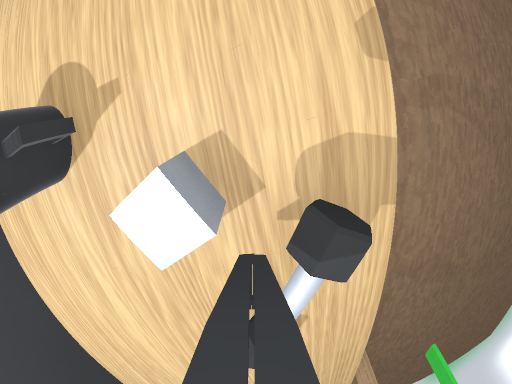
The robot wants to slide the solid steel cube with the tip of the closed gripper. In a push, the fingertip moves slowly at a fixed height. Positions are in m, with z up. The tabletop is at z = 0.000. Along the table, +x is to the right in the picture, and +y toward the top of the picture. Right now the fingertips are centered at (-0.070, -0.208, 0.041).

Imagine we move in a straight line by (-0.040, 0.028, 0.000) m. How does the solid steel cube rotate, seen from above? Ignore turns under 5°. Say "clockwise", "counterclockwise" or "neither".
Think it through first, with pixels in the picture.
The push goes from (252, 257) to (183, 217).
In the picture, it goes mostly left.
The center of mass is at (171, 208). Projected to the push's height, it's at (162, 219).
The push's line passes above the center of mass.
Pushing left, above the center of mass, turns it counterclockwise.
Answer: counterclockwise
